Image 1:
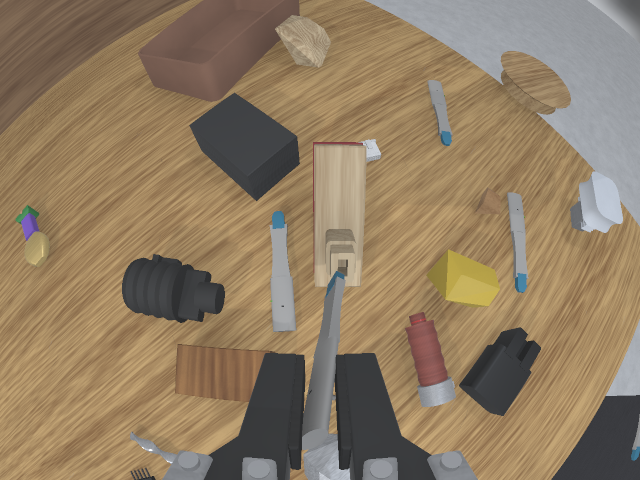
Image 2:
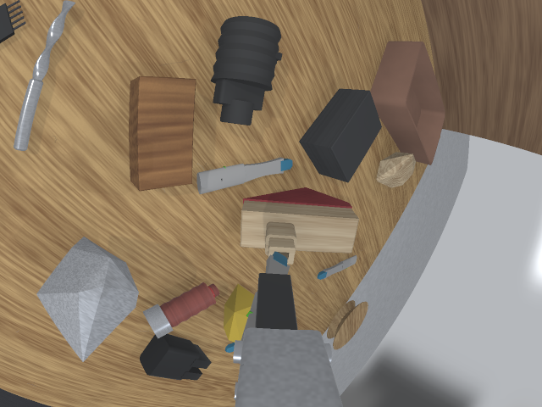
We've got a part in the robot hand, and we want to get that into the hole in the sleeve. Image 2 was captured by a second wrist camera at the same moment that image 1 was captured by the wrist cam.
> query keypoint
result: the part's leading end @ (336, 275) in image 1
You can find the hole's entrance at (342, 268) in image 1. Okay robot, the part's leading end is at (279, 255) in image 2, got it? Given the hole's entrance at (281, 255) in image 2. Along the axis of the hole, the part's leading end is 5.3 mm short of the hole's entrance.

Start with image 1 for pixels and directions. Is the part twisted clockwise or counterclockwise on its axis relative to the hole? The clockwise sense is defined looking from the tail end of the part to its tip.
Clockwise
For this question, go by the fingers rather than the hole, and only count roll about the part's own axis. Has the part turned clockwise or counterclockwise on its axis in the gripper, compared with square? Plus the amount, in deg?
25 deg clockwise
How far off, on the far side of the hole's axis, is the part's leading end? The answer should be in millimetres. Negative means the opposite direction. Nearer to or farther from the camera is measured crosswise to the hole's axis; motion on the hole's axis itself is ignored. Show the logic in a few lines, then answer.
Image 1: tip at (336, 275), hole at (342, 268)
Image 2: tip at (279, 255), hole at (281, 255)
Let g be the gap along the axis, d the offset away from image 1's camera, and s the offset to the right in image 1
s ≈ -3.2 mm
In image 1 it looks 3.1 mm out along the axis: 0.42 g + 0.91 d + 0.02 s = 3.1
In image 2 it looks -0.1 mm out along the axis: 0.51 g - 0.01 d + 0.86 s = -0.1
Solving: g = 5.2 mm, d = 1.1 mm
So: +1.1
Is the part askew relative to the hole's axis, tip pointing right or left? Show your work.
Tip at (336, 275)
50 mm back along its center line: (325, 355)
If it were straight, that would be at (344, 343)
The difference has a component of 20.5 px left
At about 3.11 px/mm, that's 20.5 / 3.11 = 6.6 mm
Its tail end leans asin(6.6 / 50) = 8° that way, so its tip points right
So: Right
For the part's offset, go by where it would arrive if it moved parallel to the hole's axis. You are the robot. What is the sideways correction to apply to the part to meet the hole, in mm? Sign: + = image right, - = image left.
+3.2 mm
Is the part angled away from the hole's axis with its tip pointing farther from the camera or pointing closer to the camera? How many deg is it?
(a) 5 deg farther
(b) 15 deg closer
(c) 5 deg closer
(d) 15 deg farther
c
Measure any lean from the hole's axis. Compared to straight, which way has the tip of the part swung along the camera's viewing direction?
Toward the camera
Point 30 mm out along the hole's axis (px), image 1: (347, 300)
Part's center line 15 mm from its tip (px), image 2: (277, 267)
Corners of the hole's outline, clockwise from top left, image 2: (274, 251), (289, 252), (288, 259), (273, 258)
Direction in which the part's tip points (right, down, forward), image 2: [0.10, -0.21, 0.97]
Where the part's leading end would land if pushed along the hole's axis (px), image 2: (279, 250)
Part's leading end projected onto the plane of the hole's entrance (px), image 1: (336, 270)
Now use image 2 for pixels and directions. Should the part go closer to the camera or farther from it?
Farther
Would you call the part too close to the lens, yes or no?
Yes
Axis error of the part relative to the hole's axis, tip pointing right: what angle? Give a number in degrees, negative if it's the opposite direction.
+5
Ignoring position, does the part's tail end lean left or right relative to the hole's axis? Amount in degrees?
5 deg left
